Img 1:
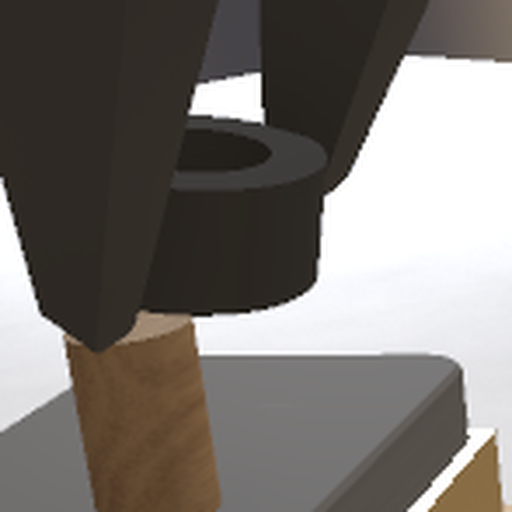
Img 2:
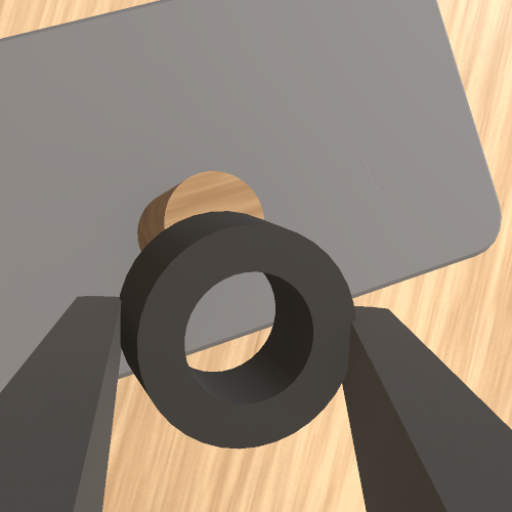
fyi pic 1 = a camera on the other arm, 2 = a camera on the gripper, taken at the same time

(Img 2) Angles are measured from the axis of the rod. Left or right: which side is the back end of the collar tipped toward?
Right

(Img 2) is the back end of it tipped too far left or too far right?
right

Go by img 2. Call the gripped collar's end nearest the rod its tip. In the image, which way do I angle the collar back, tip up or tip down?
Tip down

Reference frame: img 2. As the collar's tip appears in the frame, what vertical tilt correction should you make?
Tip tilted down

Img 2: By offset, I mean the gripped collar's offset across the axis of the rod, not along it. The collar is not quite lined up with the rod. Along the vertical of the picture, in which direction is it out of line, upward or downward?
Downward

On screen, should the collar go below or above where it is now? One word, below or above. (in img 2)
above

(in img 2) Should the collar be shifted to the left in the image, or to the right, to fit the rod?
It should be shifted to the right.
